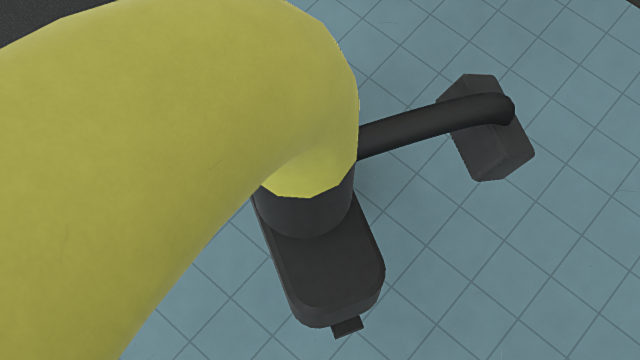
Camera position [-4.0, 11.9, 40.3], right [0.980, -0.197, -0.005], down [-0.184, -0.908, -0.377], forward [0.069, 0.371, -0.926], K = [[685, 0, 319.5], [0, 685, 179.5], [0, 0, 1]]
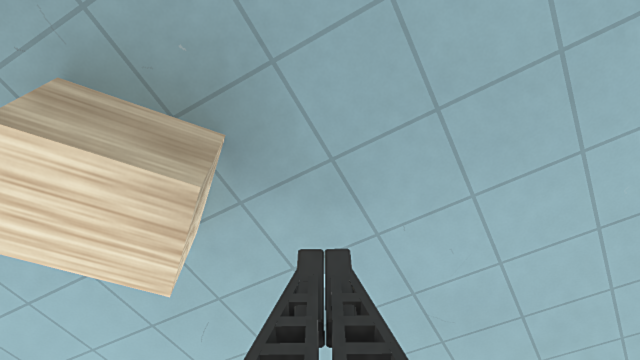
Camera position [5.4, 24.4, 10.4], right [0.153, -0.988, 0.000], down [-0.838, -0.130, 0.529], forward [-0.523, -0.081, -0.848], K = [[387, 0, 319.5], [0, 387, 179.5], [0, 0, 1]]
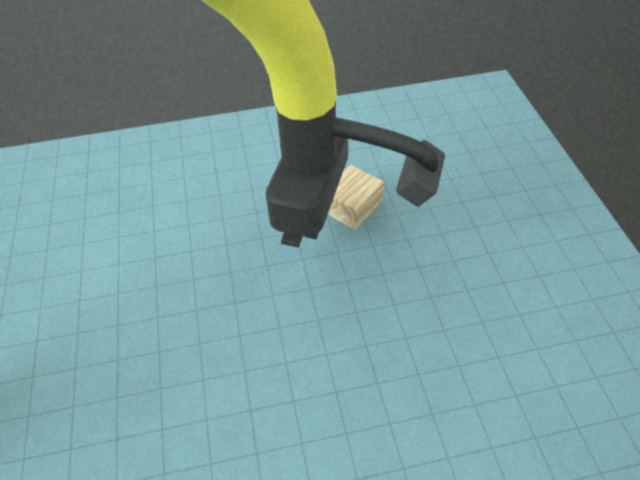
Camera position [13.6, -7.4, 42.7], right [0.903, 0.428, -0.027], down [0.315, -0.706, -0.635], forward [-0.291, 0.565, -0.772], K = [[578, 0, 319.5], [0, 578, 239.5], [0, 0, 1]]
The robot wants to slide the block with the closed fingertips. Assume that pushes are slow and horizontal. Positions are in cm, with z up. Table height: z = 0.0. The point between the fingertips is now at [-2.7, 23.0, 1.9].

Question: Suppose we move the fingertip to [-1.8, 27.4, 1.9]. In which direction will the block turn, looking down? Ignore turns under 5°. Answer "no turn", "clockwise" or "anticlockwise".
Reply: no turn
